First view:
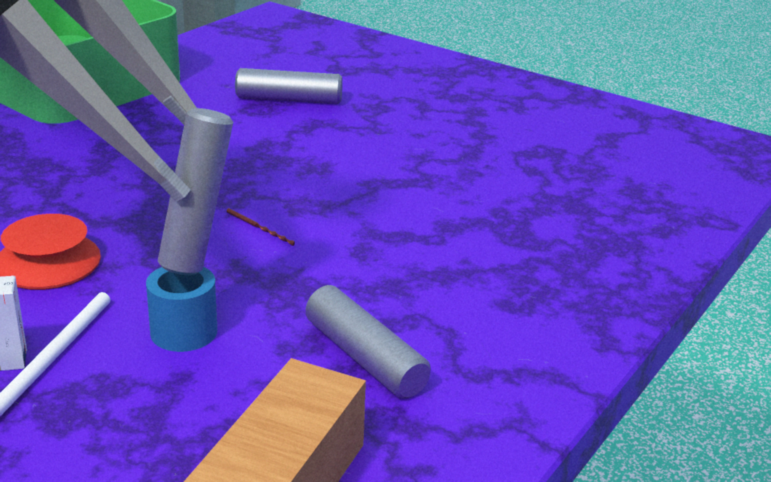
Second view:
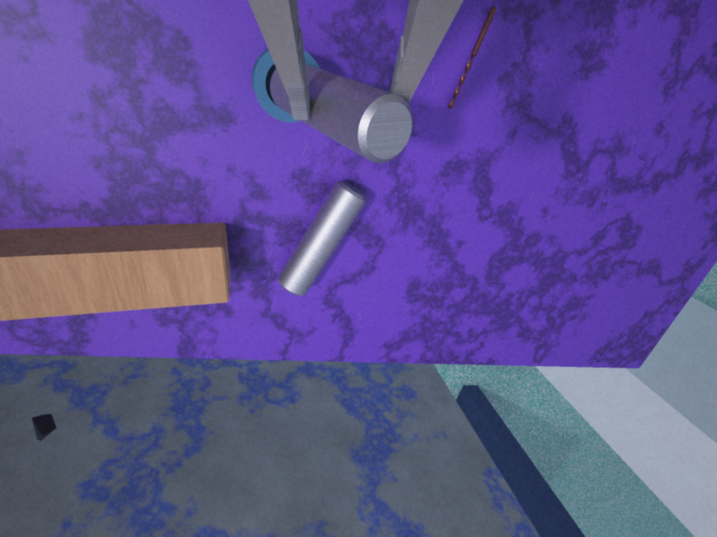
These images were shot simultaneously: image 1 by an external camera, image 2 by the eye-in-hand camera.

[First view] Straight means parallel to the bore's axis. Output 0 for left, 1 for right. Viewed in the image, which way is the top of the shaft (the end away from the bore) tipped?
1
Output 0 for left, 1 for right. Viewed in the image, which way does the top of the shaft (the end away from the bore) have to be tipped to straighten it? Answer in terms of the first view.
0
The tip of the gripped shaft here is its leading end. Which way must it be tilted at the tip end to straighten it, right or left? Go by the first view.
right
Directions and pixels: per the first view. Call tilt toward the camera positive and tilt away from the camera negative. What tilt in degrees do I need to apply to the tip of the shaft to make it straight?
-12°
